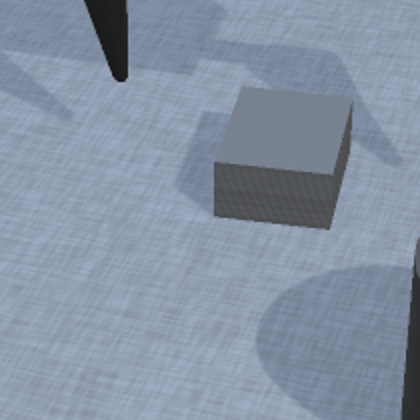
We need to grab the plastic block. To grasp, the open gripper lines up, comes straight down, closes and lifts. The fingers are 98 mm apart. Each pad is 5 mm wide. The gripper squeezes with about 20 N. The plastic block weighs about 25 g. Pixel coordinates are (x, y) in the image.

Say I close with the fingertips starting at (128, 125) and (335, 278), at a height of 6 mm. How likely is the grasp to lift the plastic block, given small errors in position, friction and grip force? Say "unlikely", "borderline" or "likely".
unlikely
